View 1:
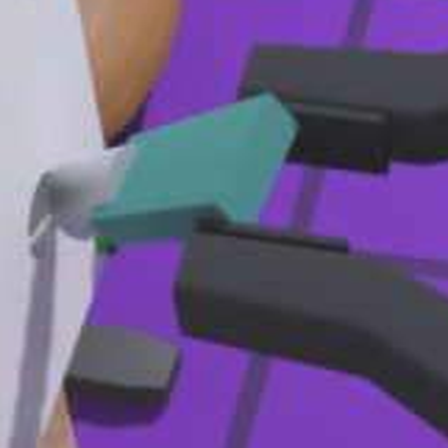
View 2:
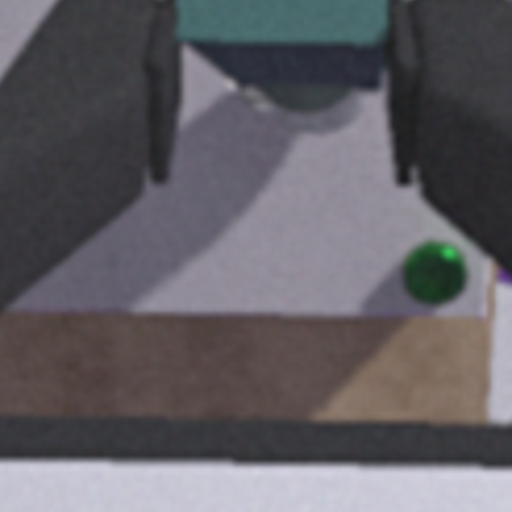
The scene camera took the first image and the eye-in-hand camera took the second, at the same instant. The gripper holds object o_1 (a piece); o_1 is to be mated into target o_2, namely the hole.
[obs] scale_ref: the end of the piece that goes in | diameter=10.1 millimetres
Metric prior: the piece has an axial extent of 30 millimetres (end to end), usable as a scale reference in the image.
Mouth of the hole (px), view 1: (42, 215)
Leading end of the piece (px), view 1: (76, 199)
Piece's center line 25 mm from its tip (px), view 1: (227, 169)
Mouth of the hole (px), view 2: (276, 59)
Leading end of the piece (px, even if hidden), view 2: (319, 83)
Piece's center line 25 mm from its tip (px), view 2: (288, 19)
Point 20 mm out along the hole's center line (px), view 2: (273, 140)
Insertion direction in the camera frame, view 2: [0.03, -0.35, 0.93]
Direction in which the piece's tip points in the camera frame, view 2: [0.15, 0.22, 0.97]
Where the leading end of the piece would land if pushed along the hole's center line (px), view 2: (318, 73)
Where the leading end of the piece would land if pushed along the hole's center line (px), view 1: (54, 195)
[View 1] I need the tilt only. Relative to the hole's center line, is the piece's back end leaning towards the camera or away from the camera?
Towards
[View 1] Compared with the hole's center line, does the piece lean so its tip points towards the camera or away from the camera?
Away
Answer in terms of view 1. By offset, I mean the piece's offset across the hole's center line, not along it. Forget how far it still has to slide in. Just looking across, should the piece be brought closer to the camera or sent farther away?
closer
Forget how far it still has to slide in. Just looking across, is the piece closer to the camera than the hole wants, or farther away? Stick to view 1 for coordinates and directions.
farther away
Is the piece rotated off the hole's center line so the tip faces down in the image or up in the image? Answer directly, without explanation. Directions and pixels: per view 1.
Down
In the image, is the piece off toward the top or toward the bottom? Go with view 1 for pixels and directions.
Top
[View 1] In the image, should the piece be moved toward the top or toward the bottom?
Bottom
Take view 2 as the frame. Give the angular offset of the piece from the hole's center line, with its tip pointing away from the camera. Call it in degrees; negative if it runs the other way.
33
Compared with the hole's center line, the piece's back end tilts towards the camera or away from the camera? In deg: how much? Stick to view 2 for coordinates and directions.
Towards, 33°
